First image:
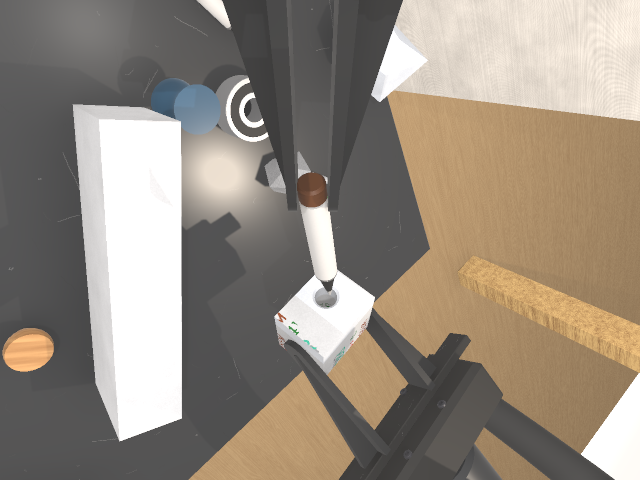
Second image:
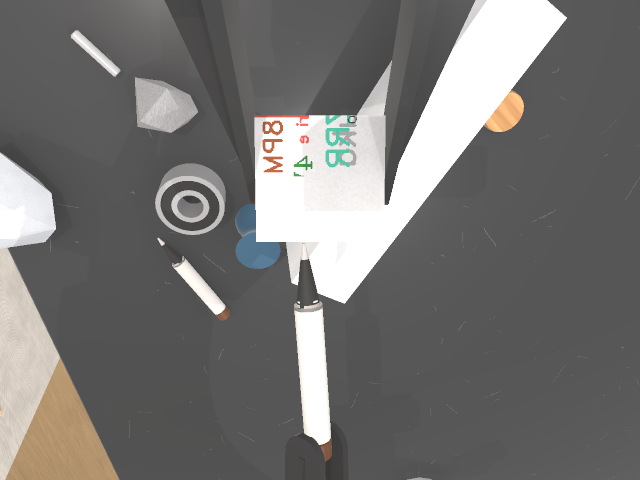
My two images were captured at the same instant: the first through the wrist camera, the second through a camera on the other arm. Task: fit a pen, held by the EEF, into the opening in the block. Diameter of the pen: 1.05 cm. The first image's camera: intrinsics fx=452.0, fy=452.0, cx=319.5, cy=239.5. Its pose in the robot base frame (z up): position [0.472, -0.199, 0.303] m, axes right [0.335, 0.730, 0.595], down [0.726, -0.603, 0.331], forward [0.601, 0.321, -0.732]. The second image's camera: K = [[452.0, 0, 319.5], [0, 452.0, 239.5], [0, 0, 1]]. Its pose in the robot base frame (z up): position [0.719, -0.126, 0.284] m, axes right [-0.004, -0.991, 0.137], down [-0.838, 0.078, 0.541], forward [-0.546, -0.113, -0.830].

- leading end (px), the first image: (329, 294)
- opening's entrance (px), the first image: (326, 296)
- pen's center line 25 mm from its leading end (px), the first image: (325, 269)
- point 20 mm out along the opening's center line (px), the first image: (327, 277)
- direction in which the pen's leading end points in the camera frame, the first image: [0.09, 0.54, 0.83]
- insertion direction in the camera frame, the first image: [-0.01, 0.54, 0.84]
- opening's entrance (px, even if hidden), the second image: (307, 235)
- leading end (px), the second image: (303, 243)
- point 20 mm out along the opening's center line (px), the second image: (307, 290)
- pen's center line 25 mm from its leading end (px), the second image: (308, 309)
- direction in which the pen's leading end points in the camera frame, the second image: [-0.06, -0.98, -0.20]
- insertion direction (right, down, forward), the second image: [0.00, -0.99, -0.11]
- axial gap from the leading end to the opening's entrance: 2.5 mm
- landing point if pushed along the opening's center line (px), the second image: (303, 236)
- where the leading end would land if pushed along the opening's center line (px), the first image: (329, 296)
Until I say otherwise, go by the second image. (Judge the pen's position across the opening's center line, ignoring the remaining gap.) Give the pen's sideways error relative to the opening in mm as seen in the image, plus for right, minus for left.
-1.2 mm
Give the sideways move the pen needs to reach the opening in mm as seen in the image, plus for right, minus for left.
+1.2 mm
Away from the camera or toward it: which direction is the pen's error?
Toward the camera.
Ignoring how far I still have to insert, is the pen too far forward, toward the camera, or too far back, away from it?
It's too far forward.
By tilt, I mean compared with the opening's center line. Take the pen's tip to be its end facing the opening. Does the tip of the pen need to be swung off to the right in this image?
Yes.
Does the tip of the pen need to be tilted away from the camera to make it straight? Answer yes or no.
yes
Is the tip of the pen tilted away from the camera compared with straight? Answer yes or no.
no
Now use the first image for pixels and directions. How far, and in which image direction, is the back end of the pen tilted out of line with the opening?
6° to the left
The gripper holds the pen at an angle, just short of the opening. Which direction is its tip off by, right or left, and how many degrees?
Right, 6 degrees
